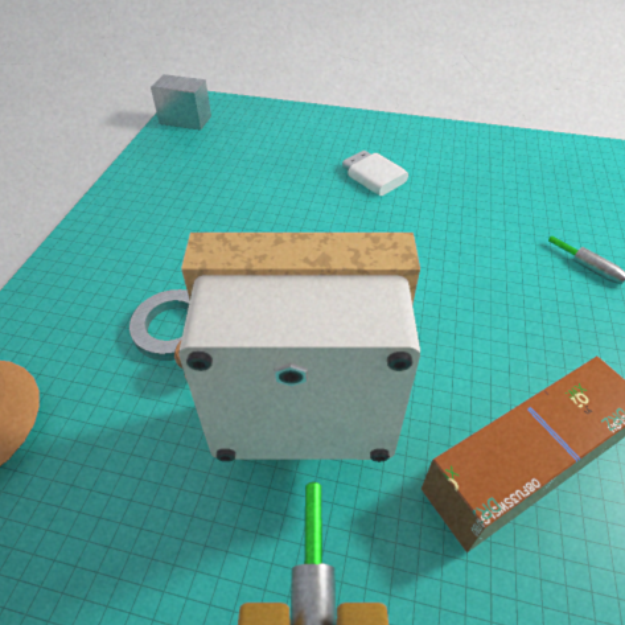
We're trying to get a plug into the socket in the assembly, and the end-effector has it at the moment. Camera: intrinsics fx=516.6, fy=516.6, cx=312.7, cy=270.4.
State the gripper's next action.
Swing the plug's back end 3.2° nearer to the camera, pivoting on its tip. Shift the plug 6 mm to the left. Then guide it straight in.

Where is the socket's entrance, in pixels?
(290, 377)

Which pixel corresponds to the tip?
(313, 483)

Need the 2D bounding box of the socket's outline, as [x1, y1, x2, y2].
[282, 372, 298, 381]

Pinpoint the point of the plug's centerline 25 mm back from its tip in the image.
(313, 606)

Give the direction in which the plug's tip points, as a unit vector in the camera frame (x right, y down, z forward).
[0.00, -0.76, 0.65]

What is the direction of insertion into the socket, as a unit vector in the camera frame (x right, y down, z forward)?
[0.00, -0.72, 0.69]

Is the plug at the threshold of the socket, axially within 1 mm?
No

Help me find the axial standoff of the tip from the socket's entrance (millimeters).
30 mm

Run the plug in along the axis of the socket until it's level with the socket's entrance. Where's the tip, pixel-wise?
(313, 377)

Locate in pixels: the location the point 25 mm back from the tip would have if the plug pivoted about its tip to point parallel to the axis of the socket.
(313, 605)
